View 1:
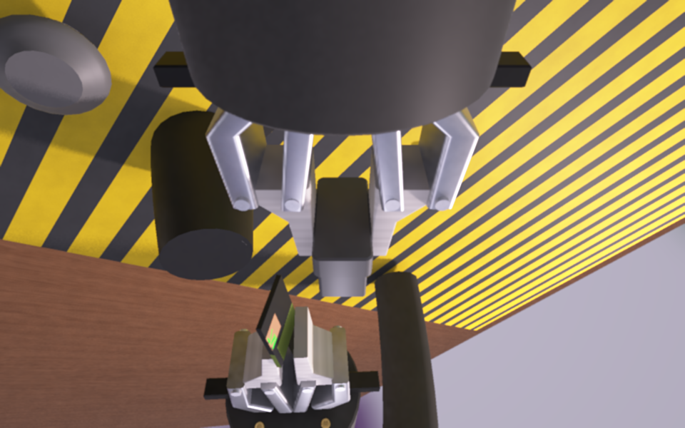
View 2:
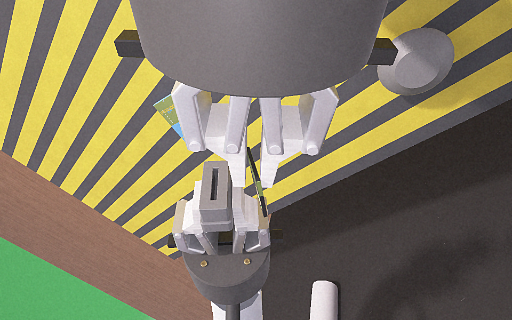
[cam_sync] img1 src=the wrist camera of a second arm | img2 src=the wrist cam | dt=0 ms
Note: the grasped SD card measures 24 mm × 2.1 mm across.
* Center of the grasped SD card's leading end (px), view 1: [269, 300]
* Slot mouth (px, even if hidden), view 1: [342, 255]
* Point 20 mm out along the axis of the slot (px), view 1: [342, 284]
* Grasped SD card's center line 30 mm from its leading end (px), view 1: [286, 338]
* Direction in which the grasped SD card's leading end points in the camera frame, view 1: [-0.12, -0.71, -0.69]
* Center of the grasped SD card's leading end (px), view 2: [260, 199]
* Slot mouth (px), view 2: [214, 183]
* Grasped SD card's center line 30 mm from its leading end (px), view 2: [253, 165]
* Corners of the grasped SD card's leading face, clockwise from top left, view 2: [253, 184], [257, 183], [267, 216], [263, 217]
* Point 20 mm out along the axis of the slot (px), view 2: [210, 161]
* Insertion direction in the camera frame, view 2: [0.01, 0.68, 0.73]
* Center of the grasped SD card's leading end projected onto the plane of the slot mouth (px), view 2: [260, 204]
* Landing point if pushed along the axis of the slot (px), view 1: [267, 293]
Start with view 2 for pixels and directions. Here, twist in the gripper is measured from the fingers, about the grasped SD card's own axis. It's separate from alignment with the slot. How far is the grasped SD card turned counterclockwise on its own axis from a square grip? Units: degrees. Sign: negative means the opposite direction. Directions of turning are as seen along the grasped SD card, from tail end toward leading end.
15
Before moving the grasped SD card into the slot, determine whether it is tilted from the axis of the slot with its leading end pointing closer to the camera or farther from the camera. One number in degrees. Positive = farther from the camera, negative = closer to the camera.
0
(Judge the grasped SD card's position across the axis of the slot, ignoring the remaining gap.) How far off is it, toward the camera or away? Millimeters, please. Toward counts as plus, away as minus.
+20.0 mm
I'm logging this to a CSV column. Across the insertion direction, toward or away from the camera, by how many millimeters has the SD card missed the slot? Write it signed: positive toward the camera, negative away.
20.0
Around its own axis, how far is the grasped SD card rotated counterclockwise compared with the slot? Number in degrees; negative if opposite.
11
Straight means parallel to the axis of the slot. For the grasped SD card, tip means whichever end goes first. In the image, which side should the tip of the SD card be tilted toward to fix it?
Left
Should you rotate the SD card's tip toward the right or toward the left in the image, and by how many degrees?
Toward the left, 7°
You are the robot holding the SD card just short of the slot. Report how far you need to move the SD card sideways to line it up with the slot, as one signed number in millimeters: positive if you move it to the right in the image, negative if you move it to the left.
-26.1 mm
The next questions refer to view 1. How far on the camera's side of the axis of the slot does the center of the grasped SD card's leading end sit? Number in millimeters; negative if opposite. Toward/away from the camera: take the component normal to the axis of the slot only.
13.0
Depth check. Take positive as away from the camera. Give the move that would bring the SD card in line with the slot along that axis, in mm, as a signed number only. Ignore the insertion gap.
+13.0
